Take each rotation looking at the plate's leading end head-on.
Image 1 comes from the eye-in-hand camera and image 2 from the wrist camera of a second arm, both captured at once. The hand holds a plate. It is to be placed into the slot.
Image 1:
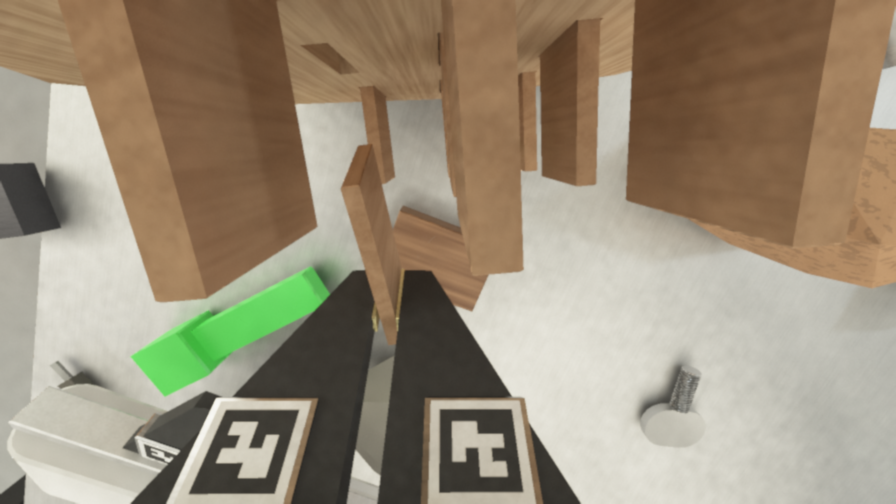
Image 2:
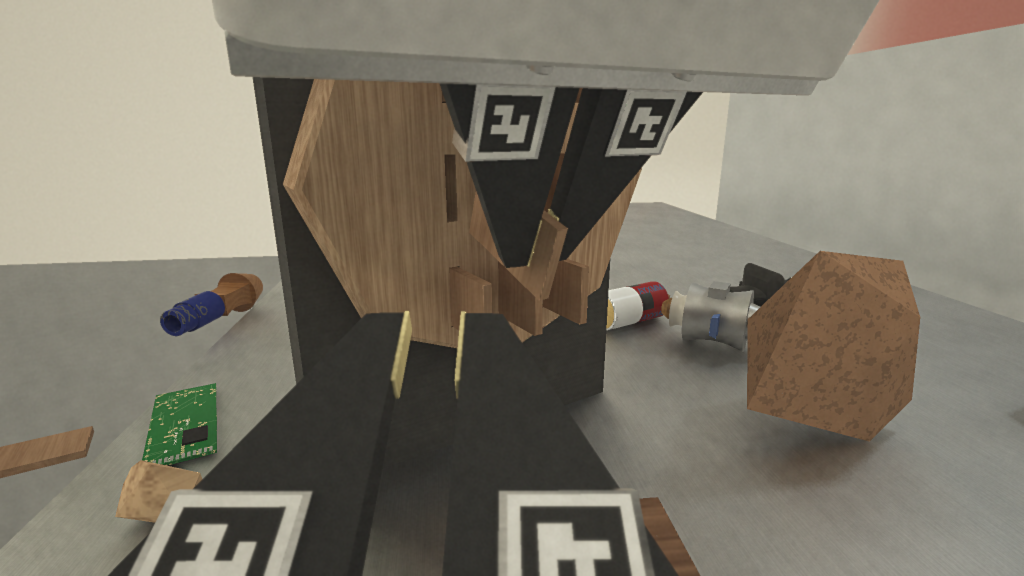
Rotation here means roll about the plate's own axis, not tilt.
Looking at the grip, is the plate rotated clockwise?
No
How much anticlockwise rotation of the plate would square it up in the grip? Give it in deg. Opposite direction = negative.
-3.2
